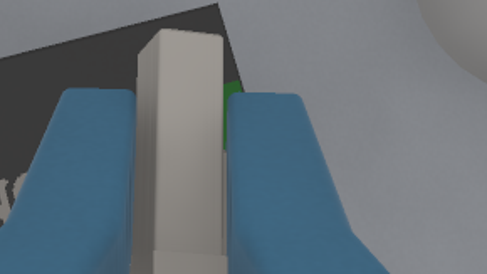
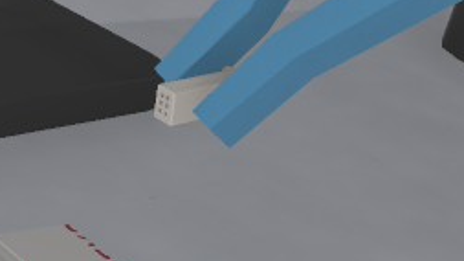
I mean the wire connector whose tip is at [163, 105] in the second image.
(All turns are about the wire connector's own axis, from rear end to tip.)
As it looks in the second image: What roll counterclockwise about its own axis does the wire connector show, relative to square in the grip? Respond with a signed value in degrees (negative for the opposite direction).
17
